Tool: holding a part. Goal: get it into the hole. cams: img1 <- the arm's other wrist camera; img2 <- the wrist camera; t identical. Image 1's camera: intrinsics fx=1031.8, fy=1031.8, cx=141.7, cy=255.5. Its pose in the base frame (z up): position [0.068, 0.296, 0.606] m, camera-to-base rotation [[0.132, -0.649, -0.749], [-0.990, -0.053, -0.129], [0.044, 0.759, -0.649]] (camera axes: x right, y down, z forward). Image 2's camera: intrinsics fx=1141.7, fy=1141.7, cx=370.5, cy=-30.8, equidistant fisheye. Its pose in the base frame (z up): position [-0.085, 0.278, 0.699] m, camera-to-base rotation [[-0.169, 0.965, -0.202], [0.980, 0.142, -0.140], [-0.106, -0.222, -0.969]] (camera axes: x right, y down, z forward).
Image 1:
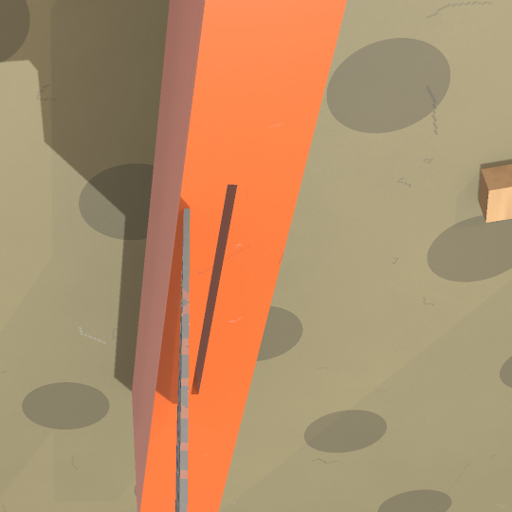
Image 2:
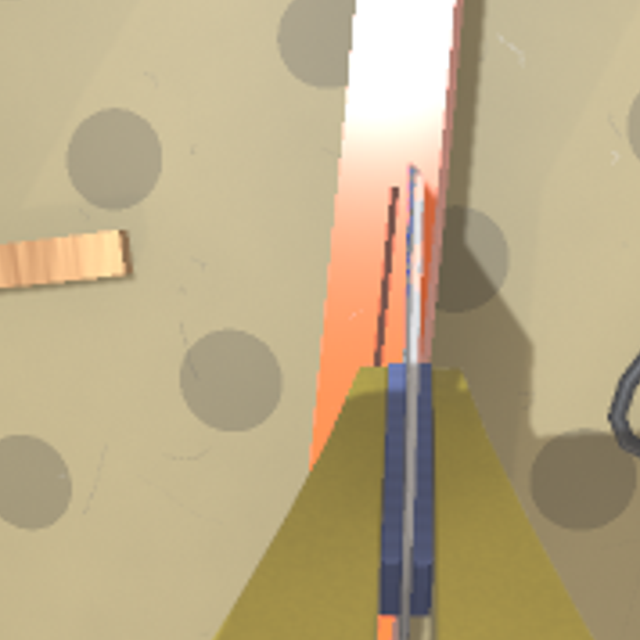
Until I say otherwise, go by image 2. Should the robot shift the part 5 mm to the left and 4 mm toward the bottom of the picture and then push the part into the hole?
No. Tilt the part's tail end 5° to the left and 4° toward the top of the picture, pivoting on its tip. Roll it 4° clockwise, as seen from its tail end. Then make that move, and push it straight in.

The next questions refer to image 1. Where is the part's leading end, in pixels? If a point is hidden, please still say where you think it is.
(182, 327)

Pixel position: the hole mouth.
(211, 302)

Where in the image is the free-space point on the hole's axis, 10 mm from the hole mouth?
(216, 352)

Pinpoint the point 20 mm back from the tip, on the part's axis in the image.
(181, 429)

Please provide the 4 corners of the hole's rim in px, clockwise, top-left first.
(226, 188), (236, 189), (199, 391), (191, 391)

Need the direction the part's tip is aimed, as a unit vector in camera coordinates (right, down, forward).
[0.04, -0.72, 0.70]

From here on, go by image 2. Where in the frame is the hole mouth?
(379, 344)

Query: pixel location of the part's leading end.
(407, 323)

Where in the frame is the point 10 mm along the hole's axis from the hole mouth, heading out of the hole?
(373, 350)

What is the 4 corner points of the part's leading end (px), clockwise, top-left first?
(408, 172), (413, 172), (405, 467), (399, 467)

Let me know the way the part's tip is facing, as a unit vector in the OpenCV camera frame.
[0.03, 0.16, 0.99]

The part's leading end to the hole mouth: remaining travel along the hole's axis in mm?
2 mm

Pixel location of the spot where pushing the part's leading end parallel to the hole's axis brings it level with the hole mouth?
(407, 322)

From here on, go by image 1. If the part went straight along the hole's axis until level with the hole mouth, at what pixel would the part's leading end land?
(181, 318)
